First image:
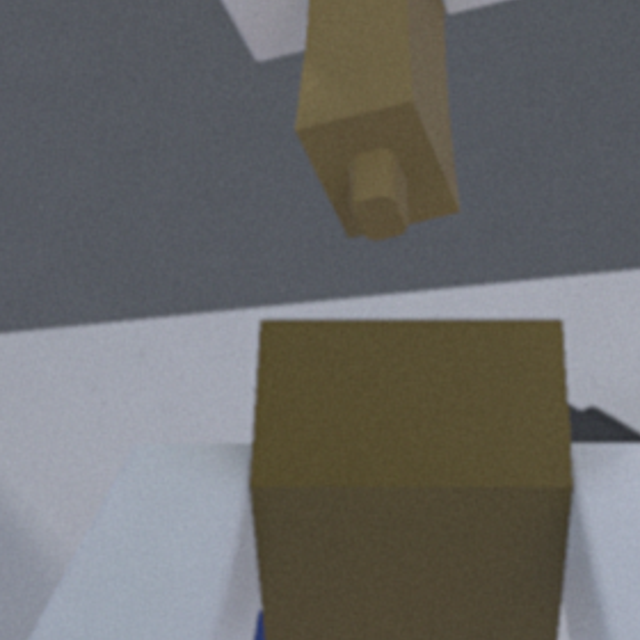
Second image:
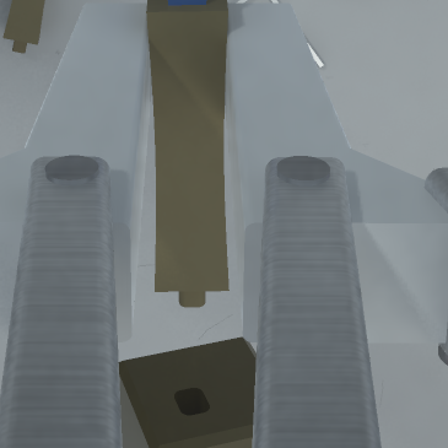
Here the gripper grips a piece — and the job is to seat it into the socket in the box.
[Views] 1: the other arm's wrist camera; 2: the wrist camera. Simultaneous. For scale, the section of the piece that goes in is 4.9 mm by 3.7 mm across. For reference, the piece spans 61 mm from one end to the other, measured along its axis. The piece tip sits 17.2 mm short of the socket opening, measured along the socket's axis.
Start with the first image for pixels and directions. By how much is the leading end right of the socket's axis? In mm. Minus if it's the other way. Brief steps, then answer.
Leading end at [379, 218], socket at [375, 383]
Gap along the axis ≈ 17.2 mm
Pushed straight in, it lands at [377, 384]
Its miss has a component of 1.8 px right
Scale that way ≈ 13.47 px/mm
Offset = 1.8 / 13.47 = 0.1 mm
Final answer: 0.1
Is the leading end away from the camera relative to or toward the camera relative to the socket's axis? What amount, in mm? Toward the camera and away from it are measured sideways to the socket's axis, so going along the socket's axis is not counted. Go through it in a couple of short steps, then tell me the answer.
The first image: leading end at [379, 218], socket at [375, 383]
The second image: leading end at [192, 297], socket at [191, 401]
Let g be the gap along the axis, d the offset away from the first image's camera, and s the offset to the right in the first image
s ≈ 0.1 mm
In the first image it looks 13.1 mm out along the axis: 0.76 g - 0.64 d = 13.1
In the second image it looks 13.5 mm out along the axis: 0.78 g + 0.59 d + 0.21 s = 13.5
Solving: g = 17.3 mm, d = 0.0 mm
Final answer: 0.0 mm
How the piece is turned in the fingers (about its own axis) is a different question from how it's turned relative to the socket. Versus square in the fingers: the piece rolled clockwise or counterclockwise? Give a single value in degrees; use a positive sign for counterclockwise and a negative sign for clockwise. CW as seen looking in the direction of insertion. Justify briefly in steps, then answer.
Across its leading end, its midline runs from [357, 223] to [401, 213]
Square in the fingers, that would run from [357, 223] to [401, 213]
So it's rolled about 0°
Final answer: 0
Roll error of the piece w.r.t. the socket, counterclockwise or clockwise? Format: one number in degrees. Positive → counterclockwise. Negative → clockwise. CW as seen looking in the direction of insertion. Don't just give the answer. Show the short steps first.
Across its leading end, its midline runs from [357, 223] to [401, 213]
Matched to the socket, that would run from [356, 218] to [402, 218]
So it's rolled about 18° clockwise
Final answer: -18
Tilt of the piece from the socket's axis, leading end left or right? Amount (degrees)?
1 deg right
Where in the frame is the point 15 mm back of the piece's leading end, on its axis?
[379, 91]
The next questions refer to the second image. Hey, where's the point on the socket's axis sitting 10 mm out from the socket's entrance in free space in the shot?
[191, 342]
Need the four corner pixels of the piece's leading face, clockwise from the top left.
[179, 287], [205, 287], [205, 307], [178, 308]
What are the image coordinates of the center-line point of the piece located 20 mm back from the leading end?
[190, 168]
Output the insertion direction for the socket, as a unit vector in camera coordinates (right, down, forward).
[0.00, 0.95, 0.33]
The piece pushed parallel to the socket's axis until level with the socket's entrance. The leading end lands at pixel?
[192, 400]
